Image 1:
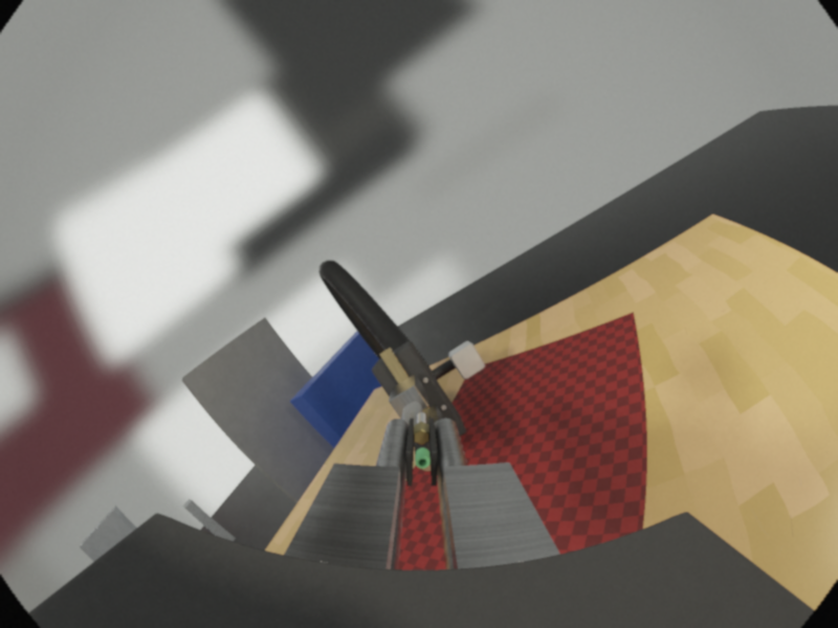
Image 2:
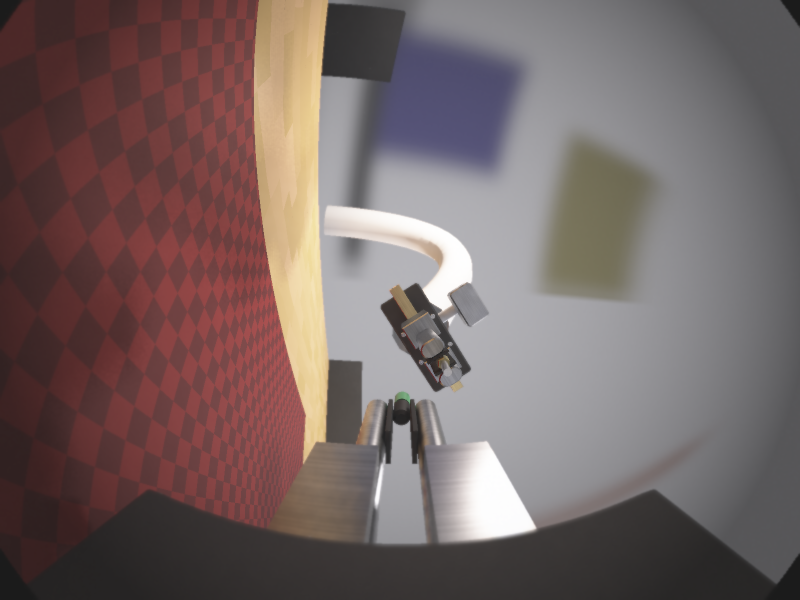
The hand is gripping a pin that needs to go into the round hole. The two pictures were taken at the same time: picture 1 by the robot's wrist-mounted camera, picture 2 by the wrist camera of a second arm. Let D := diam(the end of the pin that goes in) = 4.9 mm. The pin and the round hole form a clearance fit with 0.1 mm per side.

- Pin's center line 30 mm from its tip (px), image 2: (442, 360)
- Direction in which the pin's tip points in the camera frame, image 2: [-0.03, 0.00, -1.00]
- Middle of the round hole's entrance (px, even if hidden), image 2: (402, 398)
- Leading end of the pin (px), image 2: (447, 372)
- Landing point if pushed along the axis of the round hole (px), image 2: (447, 372)
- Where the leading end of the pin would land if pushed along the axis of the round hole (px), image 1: (421, 416)
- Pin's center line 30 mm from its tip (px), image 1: (421, 435)
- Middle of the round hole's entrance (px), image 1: (422, 462)
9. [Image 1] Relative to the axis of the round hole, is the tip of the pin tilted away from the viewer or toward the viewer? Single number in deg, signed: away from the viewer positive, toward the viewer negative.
0
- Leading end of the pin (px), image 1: (421, 416)
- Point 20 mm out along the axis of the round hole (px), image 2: (403, 387)
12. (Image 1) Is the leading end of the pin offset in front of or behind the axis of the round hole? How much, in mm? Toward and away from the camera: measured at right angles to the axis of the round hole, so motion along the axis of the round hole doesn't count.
In front, 31 mm
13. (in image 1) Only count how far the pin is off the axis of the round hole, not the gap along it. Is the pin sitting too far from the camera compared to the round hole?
No
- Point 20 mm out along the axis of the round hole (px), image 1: (422, 478)
